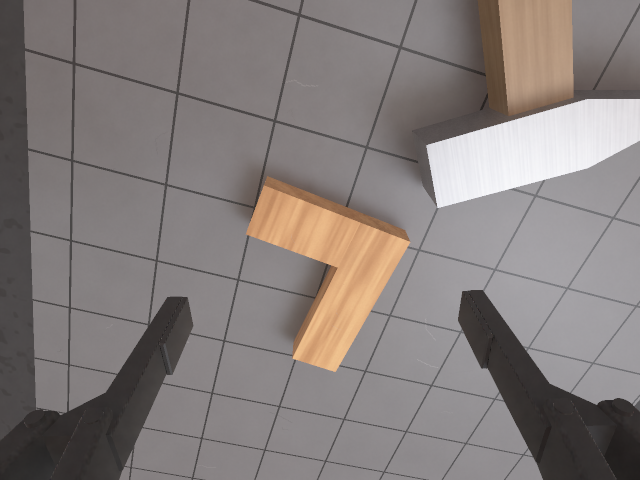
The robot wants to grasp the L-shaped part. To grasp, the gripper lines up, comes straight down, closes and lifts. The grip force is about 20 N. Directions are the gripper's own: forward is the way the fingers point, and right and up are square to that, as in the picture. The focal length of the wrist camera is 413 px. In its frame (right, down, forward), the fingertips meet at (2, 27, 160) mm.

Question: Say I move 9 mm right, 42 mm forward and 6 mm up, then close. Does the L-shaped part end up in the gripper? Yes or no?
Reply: No

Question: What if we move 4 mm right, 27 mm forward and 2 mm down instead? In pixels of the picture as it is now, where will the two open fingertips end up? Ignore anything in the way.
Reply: (217, 277) and (449, 272)

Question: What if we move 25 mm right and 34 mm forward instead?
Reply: (264, 266) and (491, 261)

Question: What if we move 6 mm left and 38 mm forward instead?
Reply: (201, 263) and (423, 258)
